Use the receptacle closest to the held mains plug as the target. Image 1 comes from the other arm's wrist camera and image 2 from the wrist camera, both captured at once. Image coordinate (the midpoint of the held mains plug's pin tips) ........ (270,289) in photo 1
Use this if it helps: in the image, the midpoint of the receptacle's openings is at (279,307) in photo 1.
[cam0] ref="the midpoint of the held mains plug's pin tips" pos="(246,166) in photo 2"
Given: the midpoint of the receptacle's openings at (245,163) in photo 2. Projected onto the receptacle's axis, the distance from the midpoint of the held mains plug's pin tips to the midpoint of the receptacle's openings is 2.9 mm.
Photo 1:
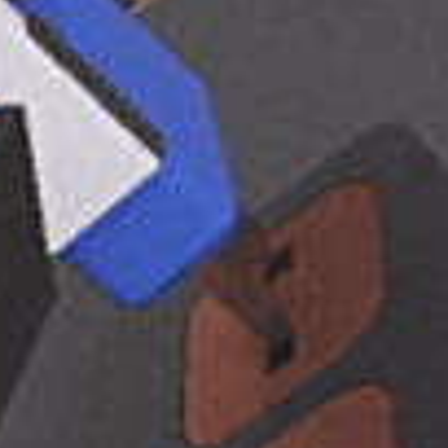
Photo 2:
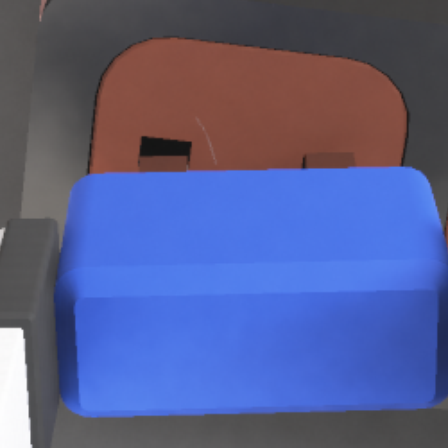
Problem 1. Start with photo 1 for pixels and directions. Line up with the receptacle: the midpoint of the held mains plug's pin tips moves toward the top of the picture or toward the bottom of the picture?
down

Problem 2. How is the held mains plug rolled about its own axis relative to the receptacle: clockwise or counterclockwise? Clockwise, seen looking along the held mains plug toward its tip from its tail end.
counterclockwise
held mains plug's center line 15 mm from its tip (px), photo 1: (192,218)
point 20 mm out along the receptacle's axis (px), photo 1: (177,209)
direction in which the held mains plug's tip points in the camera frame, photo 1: [0.57, 0.64, 0.51]
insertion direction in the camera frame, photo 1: [0.56, 0.66, 0.49]
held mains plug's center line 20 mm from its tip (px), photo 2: (250,237)
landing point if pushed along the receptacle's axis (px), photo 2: (246,157)
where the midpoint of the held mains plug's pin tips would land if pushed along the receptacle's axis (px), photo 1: (285,303)
